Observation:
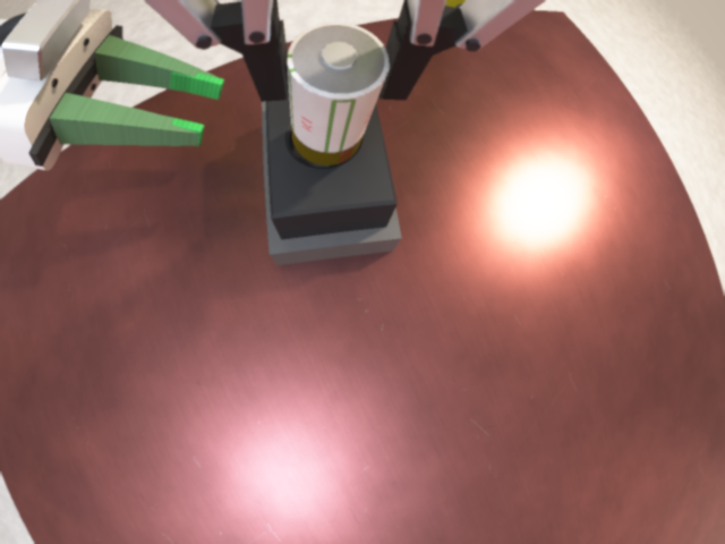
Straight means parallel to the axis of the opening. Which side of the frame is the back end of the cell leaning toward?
Right

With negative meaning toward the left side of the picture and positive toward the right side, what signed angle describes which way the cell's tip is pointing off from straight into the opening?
-4°

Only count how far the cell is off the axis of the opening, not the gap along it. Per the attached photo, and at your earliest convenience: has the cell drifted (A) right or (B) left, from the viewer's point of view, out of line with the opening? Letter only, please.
A

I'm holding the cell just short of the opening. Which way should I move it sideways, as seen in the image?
Left.

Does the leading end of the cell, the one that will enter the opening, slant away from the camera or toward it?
away

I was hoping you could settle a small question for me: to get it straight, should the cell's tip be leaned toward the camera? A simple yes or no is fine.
Yes

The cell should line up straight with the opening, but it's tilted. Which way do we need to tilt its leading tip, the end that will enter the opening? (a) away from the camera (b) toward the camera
b

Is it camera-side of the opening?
Yes.

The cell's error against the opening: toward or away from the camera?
Toward
